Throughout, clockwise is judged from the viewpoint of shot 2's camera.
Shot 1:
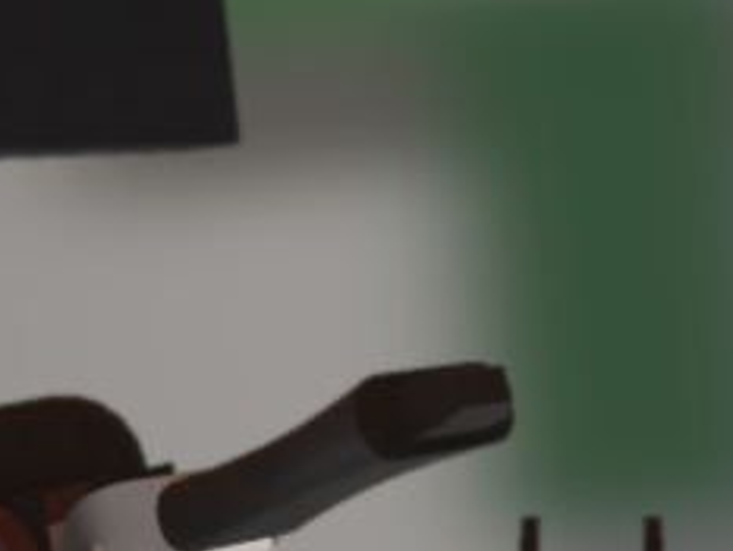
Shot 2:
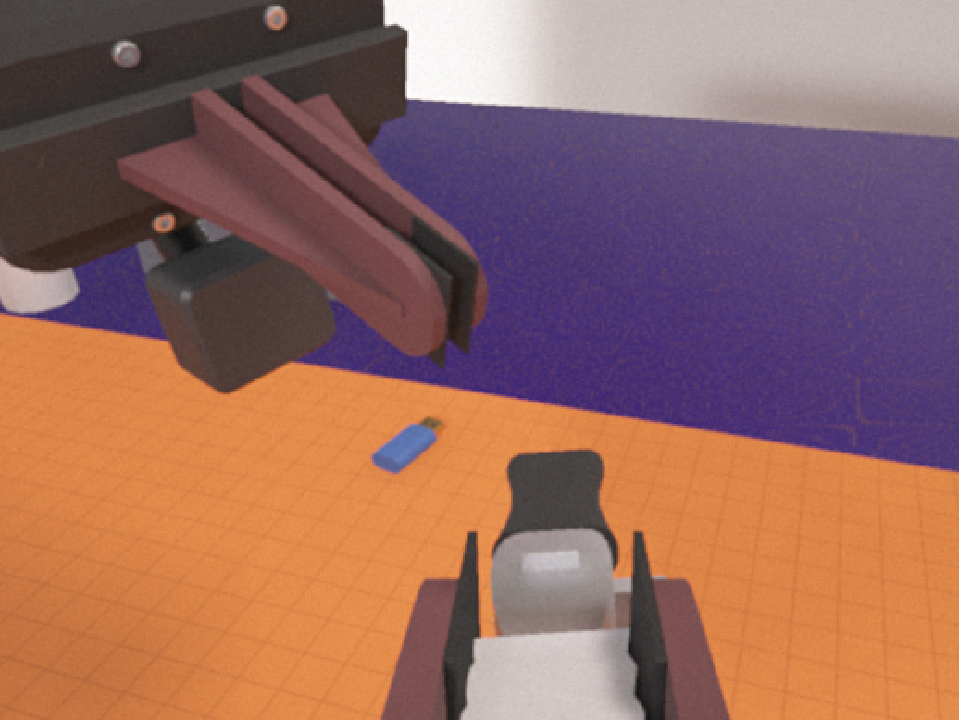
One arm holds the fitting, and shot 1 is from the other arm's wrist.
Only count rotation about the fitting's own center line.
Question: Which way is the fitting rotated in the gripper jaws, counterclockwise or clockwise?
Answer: Counterclockwise
